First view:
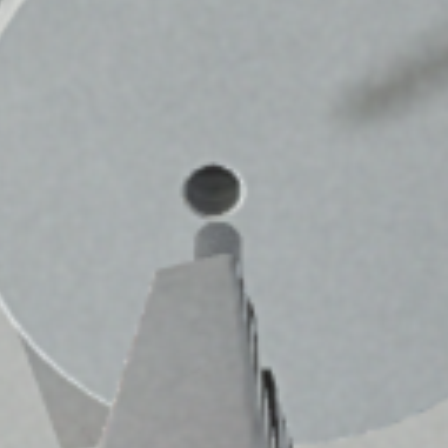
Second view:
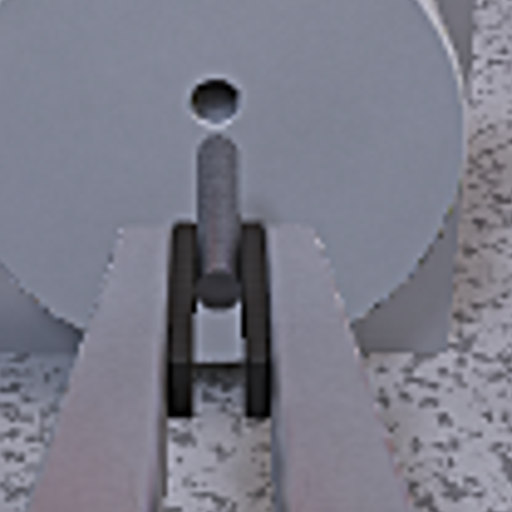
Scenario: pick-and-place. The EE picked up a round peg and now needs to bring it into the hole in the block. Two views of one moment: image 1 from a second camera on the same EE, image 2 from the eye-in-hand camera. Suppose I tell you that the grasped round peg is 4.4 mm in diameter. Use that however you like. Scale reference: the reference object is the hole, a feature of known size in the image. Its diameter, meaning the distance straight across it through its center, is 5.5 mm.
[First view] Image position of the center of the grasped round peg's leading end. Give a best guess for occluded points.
(217, 242)
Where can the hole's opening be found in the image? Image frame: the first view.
(213, 191)
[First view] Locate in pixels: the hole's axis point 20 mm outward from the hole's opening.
(212, 292)
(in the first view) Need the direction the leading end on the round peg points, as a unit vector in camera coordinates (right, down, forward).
[0.00, -0.42, 0.91]
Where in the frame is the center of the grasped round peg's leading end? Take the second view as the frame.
(218, 153)
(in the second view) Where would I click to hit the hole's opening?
(216, 103)
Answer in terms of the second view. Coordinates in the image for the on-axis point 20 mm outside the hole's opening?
(216, 187)
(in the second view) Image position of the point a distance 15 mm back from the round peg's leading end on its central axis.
(218, 222)
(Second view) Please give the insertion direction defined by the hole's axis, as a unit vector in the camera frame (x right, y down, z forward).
[0.00, -0.42, 0.91]
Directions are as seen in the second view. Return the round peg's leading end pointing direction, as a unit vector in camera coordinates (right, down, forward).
[0.00, -0.42, 0.91]
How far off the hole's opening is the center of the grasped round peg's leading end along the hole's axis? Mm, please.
11.3 mm
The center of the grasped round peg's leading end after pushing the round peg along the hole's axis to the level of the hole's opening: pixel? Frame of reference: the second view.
(217, 107)
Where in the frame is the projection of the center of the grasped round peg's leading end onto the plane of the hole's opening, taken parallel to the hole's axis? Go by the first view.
(218, 188)
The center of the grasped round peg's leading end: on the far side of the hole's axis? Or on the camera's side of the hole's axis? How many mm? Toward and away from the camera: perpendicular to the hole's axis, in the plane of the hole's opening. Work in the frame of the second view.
0.5 mm to the far side
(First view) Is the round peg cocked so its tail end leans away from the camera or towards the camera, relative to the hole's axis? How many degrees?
Hard to tell from this view: somewhere between 23 degrees towards and 16 degrees away. A closer look or another angle would help.
